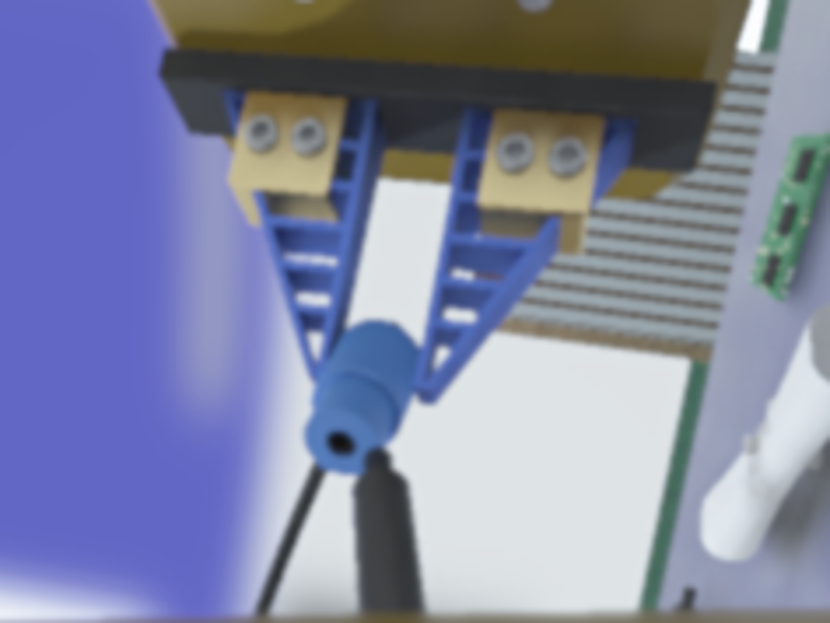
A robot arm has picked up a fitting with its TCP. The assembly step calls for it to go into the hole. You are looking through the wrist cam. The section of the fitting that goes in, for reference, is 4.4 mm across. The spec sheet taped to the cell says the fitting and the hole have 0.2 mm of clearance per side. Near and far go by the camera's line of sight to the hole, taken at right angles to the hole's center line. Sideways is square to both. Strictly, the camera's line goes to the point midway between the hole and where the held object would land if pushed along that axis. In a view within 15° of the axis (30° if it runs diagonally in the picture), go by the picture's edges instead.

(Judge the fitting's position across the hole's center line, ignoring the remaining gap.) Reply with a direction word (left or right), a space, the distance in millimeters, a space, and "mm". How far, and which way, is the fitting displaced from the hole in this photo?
right 5.7 mm
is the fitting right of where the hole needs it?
yes
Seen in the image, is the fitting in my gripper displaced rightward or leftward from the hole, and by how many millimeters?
Rightward, 5.7 mm
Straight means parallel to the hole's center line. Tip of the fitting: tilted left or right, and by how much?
Left by 17°
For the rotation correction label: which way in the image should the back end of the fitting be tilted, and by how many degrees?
Left, 17°
